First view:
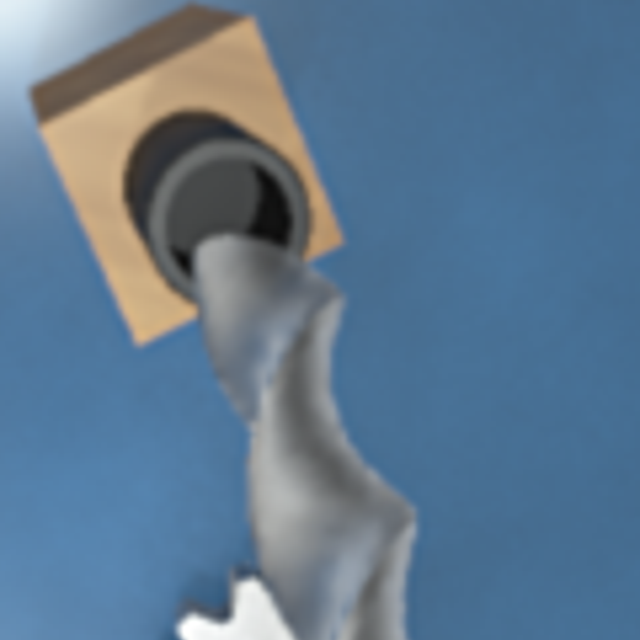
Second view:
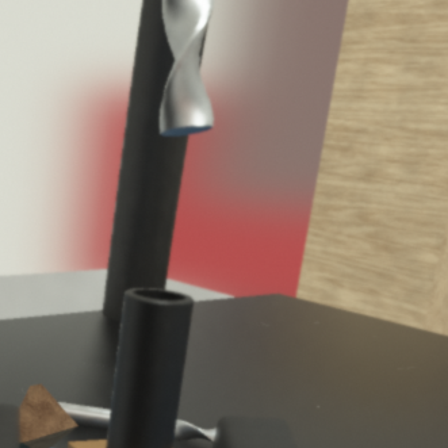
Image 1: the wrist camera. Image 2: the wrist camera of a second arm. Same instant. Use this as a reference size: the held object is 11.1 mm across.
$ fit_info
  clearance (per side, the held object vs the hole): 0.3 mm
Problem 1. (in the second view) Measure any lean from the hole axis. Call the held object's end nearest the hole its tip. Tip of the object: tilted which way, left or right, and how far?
6° to the right
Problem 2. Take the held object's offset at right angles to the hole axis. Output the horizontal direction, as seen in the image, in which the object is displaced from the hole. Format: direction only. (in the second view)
right
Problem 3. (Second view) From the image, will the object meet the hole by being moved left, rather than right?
Yes
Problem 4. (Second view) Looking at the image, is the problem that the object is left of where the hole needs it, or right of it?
It's right of it.
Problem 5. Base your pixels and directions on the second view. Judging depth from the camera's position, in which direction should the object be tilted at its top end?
Toward the camera's position
